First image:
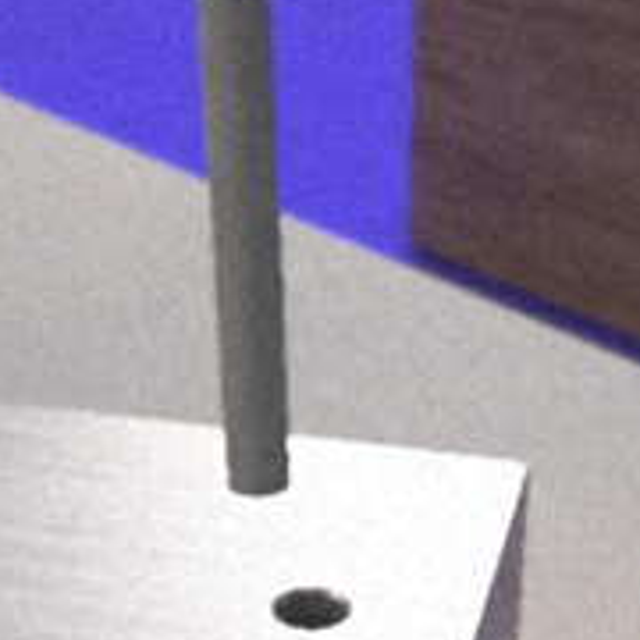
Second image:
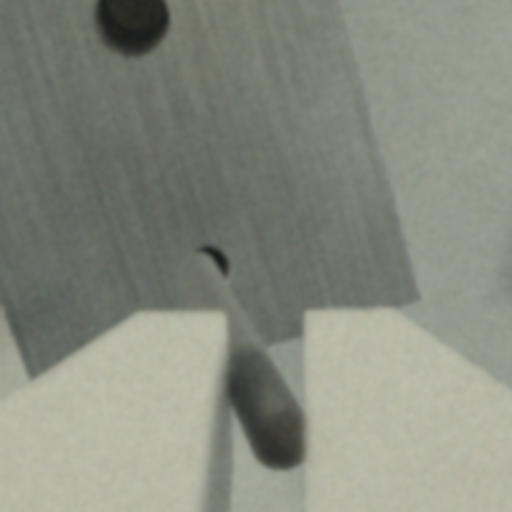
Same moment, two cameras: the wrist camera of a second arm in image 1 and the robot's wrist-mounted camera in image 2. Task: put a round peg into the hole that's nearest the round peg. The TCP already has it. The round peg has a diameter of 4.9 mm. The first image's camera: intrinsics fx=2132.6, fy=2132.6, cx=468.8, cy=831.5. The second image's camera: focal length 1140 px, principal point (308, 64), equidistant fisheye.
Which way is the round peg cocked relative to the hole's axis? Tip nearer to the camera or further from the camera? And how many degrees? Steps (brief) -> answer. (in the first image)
If it were straight, the round peg would be seen about 60° from end-on
It's seen about 68° from end-on
Its rear end leans 68 - 60 = 8° further from the camera, so its tip points nearer to the camera
Answer: Nearer, 8°
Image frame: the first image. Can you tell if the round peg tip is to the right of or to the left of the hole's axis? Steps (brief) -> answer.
Tip at (259, 486), hole at (311, 608)
Gap along the axis ≈ 10.7 mm
Pushed straight in, it lands at (262, 606)
Its miss has a component of 49.3 px to the left
Scale that way ≈ 12.87 px/mm
Offset = 49.3 / 12.87 = 3.8 mm
Answer: Left
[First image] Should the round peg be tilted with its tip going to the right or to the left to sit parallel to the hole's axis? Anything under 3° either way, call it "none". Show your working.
Tip at (259, 486)
30 mm back along its center line: (238, 69)
If it were straight, that would be at (247, 87)
The difference has a component of 9.3 px to the left
At about 15.1 px/mm, that's 9.3 / 15.1 = 0.6 mm
Its rear end leans asin(0.6 / 30) = 1° that way, so its tip points to the right
Answer: none
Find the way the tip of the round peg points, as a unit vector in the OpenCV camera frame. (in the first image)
[-0.01, 0.85, 0.53]
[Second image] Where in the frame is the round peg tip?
(196, 271)
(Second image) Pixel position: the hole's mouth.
(208, 268)
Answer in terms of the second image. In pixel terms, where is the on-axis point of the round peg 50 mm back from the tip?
(275, 426)
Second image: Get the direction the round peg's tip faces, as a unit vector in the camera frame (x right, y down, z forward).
[-0.22, -0.07, 0.97]
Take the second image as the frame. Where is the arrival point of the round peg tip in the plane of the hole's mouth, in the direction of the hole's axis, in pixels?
(195, 243)
